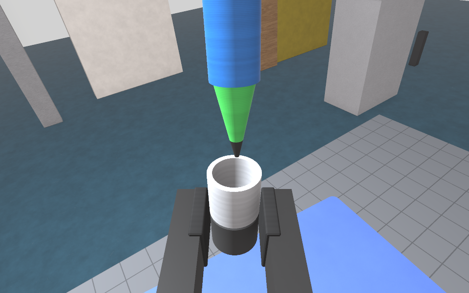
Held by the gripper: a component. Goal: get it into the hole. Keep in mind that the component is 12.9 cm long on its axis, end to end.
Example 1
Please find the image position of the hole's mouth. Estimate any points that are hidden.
(234, 171)
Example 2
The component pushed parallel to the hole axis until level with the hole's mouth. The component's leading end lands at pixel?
(236, 177)
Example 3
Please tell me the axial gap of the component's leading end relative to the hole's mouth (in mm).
11
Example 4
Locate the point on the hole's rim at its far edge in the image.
(234, 158)
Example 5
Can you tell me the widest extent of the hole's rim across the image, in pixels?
44
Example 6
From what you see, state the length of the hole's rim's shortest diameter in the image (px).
29
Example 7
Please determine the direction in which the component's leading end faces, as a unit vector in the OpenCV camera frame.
[0.03, 0.87, 0.48]
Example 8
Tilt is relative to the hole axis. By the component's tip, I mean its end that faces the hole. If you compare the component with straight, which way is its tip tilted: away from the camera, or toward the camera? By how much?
Toward the camera, 7 degrees
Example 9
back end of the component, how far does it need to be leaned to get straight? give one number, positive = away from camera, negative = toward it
-7°
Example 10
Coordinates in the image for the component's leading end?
(236, 156)
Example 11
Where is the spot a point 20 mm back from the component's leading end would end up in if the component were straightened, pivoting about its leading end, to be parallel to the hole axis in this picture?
(236, 110)
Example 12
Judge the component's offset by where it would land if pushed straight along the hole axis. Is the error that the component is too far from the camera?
No
